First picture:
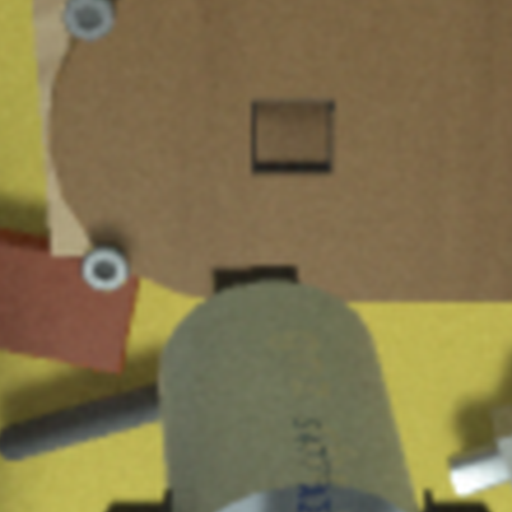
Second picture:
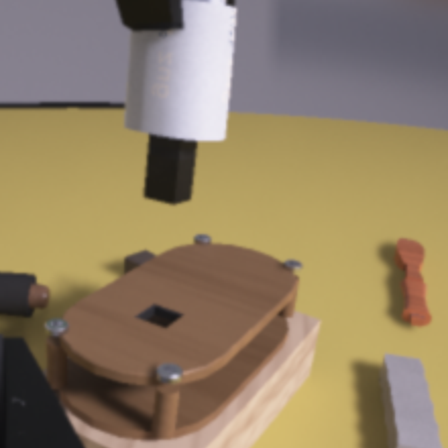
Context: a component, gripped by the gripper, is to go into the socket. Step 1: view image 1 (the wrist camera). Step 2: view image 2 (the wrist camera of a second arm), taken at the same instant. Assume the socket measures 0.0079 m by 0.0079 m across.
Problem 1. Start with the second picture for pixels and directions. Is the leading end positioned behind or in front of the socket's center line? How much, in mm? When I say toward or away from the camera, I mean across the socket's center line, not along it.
in front, 3.9 mm
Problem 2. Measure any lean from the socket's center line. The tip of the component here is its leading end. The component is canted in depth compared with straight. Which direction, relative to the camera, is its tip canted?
Toward the camera
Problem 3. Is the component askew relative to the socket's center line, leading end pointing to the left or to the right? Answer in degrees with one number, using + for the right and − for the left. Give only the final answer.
-3
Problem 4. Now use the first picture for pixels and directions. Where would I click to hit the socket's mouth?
(292, 137)
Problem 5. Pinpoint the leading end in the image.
(254, 300)
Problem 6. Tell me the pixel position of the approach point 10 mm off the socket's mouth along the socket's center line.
(292, 180)
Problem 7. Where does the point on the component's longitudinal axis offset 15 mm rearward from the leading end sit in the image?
(269, 393)
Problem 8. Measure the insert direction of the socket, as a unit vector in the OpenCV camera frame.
[0.00, -0.58, 0.82]
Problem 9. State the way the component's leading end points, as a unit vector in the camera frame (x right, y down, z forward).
[-0.11, -0.58, 0.81]
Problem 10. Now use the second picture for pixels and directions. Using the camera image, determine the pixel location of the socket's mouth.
(159, 315)
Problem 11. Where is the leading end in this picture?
(167, 199)
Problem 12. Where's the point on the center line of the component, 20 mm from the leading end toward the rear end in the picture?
(176, 106)
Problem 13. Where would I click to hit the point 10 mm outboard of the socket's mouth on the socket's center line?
(162, 277)
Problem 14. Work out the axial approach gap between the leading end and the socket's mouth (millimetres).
30.3 mm
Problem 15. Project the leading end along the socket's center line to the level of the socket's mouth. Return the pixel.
(159, 323)
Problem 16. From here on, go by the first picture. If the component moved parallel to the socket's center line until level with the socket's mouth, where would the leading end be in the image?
(260, 154)
